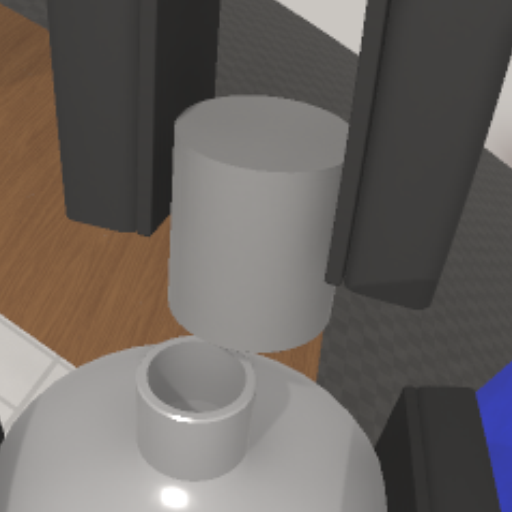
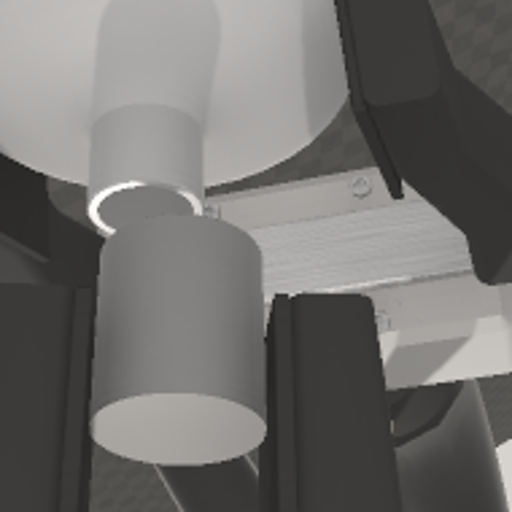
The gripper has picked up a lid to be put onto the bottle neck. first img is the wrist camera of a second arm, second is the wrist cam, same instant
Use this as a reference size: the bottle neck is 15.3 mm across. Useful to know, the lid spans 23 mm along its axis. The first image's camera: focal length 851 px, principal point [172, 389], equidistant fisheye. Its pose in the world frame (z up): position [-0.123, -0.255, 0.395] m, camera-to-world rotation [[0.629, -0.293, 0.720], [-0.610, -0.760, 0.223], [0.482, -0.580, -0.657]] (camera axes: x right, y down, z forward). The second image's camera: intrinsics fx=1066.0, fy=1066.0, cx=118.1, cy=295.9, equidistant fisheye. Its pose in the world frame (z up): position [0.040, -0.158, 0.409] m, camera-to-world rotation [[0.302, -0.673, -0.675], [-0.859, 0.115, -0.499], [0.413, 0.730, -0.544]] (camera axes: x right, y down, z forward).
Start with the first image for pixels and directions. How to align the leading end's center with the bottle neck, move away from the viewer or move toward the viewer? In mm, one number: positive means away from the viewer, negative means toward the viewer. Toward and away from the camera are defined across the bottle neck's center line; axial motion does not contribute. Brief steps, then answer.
The first image: leading end at [249, 302], bottle neck at [196, 375]
The second image: leading end at [181, 259], bottle neck at [145, 212]
Let g be the gap along the axis, d the offset away from the first image's camera, and s the offset to the right in the first image
s ≈ 5.7 mm
In the first image it looks 9.1 mm out along the axis: 0.7 g + 0.71 d - 0.03 s = 9.1
In the second image it looks 5.6 mm out along the axis: 0.86 g - 0.5 d - 0.15 s = 5.6
Solving: g = 9.6 mm, d = 3.6 mm
=> -3.6
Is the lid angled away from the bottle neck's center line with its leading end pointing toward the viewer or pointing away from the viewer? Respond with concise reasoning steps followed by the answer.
If it were straight, the lid would be seen about 50° from end-on
It's seen about 54° from end-on
Its back end leans 54 - 50 = 4° away from the viewer, so its leading end points toward the viewer
=> Toward
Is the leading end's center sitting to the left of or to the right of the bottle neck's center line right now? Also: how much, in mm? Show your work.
Leading end at [249, 302], bottle neck at [196, 375]
Gap along the axis ≈ 9.7 mm
Pushed straight on, it lands at [243, 360]
Its miss has a component of 44.8 px to the right
Scale that way ≈ 7.9 px/mm
Offset = 44.8 / 7.9 = 5.7 mm
=> 5.7 mm right
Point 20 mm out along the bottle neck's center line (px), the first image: [204, 247]
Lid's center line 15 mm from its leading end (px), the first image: [261, 193]
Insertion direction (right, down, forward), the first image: [-0.02, 0.69, 0.73]
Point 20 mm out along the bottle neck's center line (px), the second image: [143, 354]
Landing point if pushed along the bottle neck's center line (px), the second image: [180, 191]
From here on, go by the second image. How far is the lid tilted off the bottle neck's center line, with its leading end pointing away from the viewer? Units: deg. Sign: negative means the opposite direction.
4
